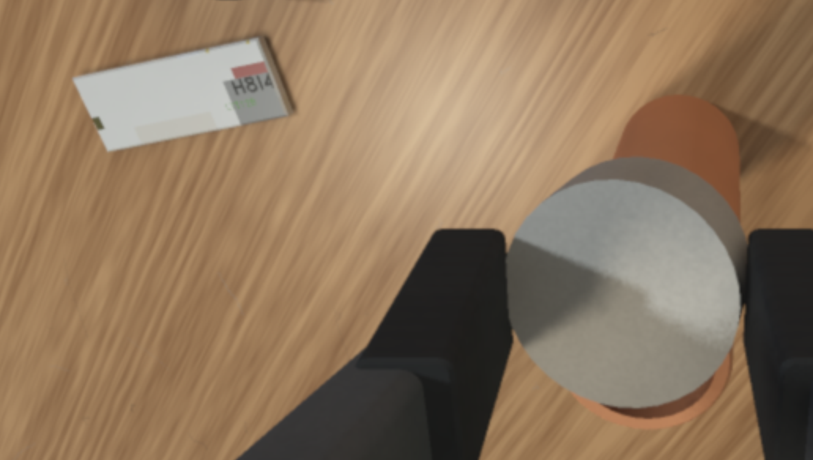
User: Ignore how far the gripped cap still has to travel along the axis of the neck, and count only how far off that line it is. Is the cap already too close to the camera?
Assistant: Yes

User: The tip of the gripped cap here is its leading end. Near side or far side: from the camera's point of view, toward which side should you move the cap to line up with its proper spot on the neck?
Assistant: Far side

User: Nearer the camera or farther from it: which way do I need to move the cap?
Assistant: Farther from it.

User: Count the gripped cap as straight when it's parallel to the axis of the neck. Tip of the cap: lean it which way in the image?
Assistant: Left

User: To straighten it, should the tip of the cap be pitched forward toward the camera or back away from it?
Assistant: The tip should be pitched forward toward the camera.

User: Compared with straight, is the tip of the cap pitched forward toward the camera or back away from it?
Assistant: The tip is pitched back away from the camera.
